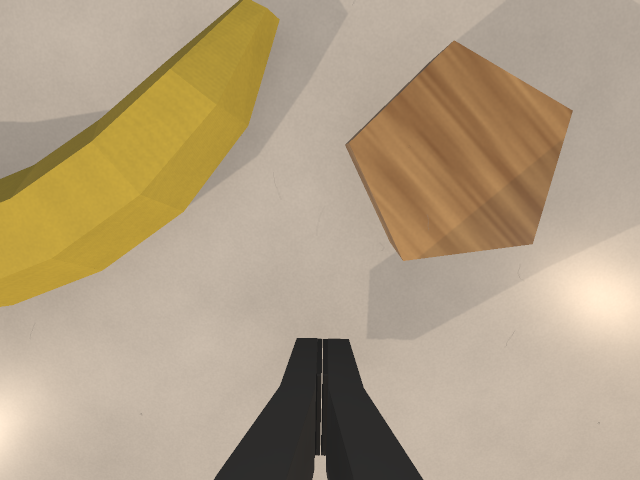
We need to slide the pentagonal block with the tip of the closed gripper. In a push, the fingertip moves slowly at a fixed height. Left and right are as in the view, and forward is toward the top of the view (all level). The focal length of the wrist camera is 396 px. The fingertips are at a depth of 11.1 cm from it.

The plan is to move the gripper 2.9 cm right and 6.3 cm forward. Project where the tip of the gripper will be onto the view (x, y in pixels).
(439, 140)

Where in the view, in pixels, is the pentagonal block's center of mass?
(448, 162)

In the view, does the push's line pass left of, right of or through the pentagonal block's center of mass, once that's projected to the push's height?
Left of it

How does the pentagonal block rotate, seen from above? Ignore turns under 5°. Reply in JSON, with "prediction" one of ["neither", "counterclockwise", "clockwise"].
{"prediction": "clockwise"}
